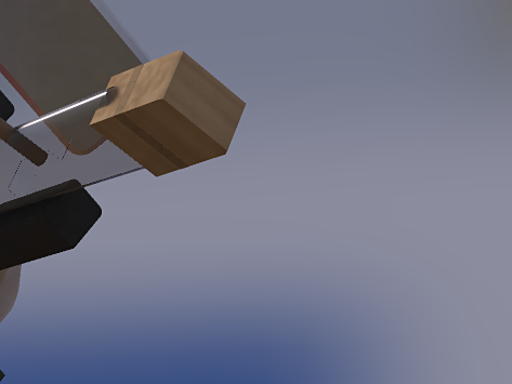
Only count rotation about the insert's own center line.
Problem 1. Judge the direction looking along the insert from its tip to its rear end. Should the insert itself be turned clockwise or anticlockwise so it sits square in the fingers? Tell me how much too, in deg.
clockwise, 15°

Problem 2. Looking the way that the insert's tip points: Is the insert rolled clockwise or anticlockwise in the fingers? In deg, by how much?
clockwise, 15°
